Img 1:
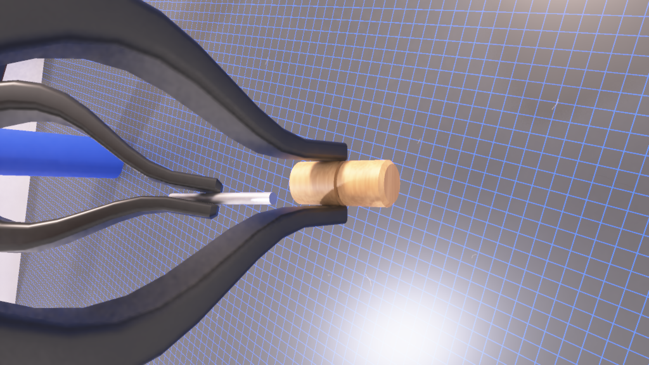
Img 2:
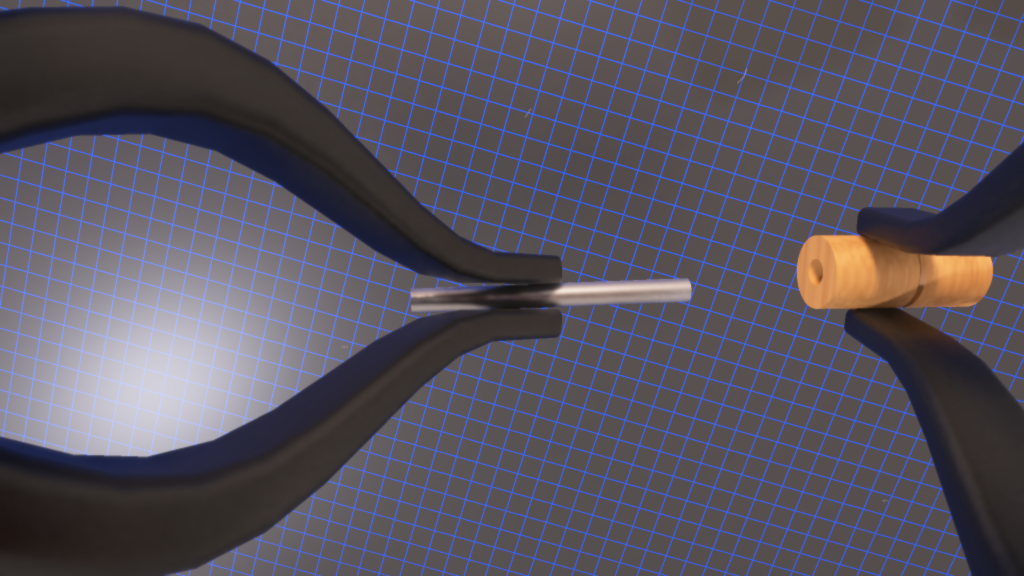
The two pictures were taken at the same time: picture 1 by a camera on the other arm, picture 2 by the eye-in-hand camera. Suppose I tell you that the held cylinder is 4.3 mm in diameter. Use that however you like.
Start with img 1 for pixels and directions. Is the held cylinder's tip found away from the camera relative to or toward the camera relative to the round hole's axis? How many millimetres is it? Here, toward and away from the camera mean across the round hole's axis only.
10.1 mm away
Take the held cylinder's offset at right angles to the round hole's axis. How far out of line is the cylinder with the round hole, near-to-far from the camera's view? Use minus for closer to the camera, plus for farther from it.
+10.1 mm
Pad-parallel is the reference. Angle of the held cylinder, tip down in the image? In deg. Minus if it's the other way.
-2
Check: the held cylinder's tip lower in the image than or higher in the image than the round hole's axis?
lower
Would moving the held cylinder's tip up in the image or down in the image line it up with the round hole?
up
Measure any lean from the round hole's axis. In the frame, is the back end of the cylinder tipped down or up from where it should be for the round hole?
down
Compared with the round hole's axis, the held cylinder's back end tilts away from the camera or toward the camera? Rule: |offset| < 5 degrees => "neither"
neither
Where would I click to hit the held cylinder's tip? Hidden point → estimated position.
(273, 198)
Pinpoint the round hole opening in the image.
(301, 182)
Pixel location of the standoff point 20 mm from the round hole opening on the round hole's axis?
(250, 182)
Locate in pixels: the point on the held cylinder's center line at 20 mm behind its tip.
(228, 198)
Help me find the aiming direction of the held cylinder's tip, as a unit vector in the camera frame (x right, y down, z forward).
[0.84, -0.02, -0.53]
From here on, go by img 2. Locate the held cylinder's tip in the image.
(687, 289)
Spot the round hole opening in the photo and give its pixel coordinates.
(815, 272)
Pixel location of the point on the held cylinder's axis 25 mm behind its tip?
(552, 295)
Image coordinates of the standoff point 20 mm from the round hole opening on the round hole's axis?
(703, 273)
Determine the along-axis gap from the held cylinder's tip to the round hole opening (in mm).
18.8
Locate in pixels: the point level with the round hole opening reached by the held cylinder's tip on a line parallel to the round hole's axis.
(784, 288)
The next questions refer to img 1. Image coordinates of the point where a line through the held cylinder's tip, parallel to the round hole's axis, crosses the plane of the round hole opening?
(320, 199)
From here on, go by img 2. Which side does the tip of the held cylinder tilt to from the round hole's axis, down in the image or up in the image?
up
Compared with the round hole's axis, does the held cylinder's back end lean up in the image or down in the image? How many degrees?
2 degrees down
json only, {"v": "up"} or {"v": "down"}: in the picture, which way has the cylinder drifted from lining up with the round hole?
{"v": "down"}
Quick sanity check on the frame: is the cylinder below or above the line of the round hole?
Below
